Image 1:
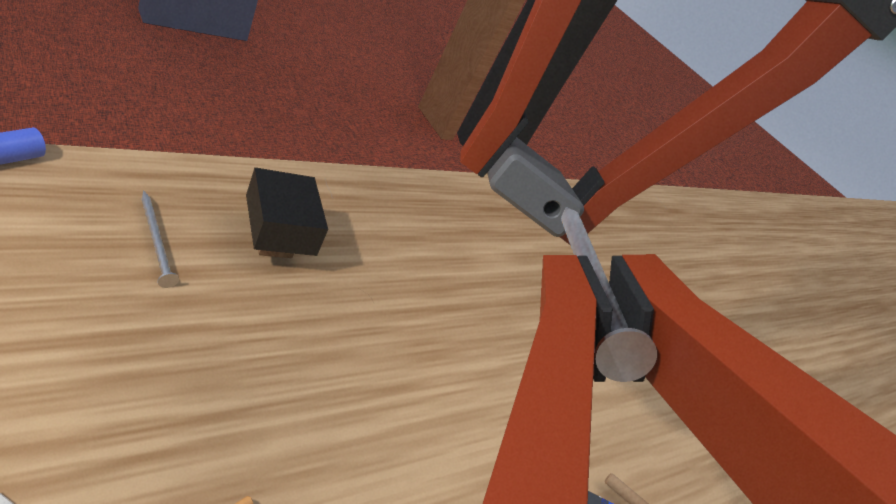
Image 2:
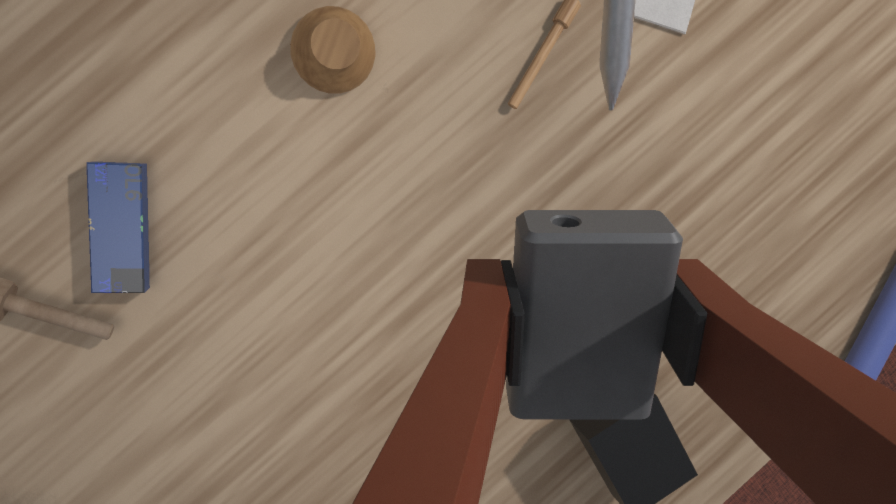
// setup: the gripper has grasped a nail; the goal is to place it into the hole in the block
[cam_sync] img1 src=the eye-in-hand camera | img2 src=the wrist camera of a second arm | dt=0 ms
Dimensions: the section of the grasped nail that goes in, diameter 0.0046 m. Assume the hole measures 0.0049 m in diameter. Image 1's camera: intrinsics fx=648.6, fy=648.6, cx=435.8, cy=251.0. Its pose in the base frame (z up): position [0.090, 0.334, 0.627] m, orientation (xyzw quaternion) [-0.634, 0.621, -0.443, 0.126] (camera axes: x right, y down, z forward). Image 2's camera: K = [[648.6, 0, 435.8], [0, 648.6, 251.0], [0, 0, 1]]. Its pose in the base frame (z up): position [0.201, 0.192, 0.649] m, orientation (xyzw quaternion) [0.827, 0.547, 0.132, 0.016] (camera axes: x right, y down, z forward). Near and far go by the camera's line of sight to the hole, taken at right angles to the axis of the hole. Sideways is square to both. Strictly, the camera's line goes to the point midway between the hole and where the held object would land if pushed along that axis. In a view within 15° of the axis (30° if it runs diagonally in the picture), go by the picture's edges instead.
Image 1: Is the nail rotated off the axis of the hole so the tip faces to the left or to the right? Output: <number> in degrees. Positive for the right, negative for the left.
3
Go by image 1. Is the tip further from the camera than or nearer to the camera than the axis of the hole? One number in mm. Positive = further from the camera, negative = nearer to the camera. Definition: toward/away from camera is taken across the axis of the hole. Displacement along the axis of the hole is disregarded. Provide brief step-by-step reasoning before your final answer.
Image 1: tip at (566, 208), hole at (552, 209)
Image 2: tip at (610, 109), hole at (565, 220)
Let g be the gap along the axis, d the offset away from image 1's camera, and s the offset to the right in image 1
s ≈ 3.5 mm
In image 1 it looks 1.5 mm out along the axis: 0.33 g + 0.94 d - 0.03 s = 1.5
In image 2 it looks 18.2 mm out along the axis: 0.92 g + 0.07 d - 0.39 s = 18.2
Solving: g = 21.7 mm, d = -5.9 mm
Final answer: -5.9
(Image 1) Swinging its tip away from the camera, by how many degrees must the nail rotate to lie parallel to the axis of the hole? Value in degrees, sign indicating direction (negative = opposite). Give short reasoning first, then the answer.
Tip at (566, 208)
50 mm back along its center line: (603, 300)
If it were straight, that would be at (611, 284)
The difference has a component of 11.0 px further from the camera
At about 4.63 px/mm, that's 11.0 / 4.63 = 2.4 mm
Its tail end leans asin(2.4 / 50) = 3° that way, so its tip points nearer to the camera
Final answer: 3
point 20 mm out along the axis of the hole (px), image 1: (563, 231)
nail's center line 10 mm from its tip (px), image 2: (616, 44)
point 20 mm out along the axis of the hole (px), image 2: (576, 112)
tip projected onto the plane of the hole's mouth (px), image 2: (595, 233)
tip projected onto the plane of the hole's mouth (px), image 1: (553, 186)
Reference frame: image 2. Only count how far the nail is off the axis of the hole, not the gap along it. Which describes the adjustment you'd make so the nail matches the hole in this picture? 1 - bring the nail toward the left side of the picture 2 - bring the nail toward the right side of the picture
1
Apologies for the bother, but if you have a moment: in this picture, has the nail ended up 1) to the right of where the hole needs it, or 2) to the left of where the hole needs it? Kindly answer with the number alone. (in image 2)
1
